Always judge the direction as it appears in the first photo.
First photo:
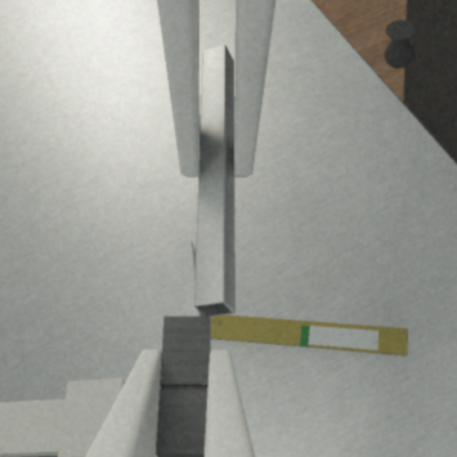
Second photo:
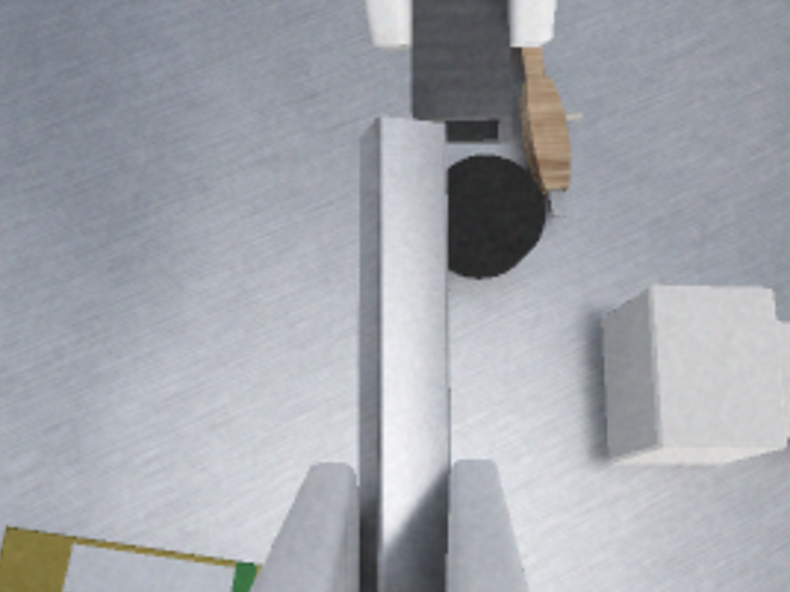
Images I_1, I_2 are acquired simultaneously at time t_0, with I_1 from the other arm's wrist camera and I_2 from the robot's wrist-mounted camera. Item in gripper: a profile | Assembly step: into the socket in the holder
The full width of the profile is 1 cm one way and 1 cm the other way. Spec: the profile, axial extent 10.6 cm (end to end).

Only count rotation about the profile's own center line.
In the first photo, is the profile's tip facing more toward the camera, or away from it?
toward
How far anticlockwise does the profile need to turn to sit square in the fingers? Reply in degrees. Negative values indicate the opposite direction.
-21
